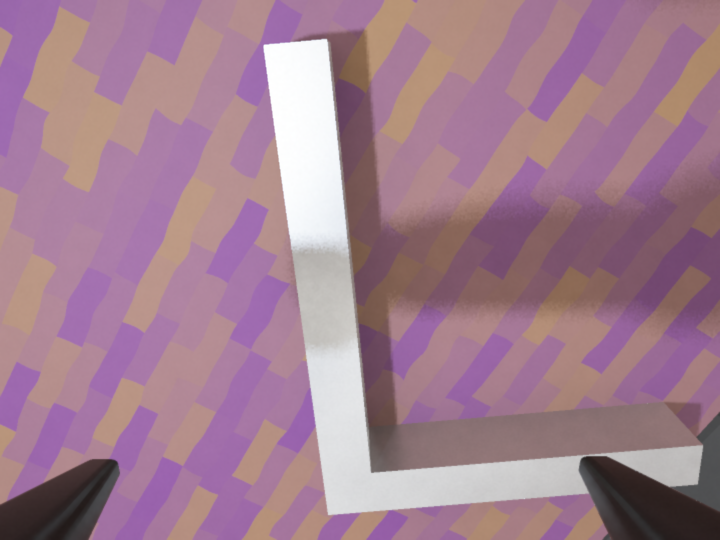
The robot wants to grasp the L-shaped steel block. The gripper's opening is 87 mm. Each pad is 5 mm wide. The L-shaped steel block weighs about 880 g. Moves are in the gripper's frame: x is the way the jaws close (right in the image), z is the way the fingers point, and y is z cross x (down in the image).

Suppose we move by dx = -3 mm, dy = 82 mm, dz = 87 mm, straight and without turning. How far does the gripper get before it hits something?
About 97 mm
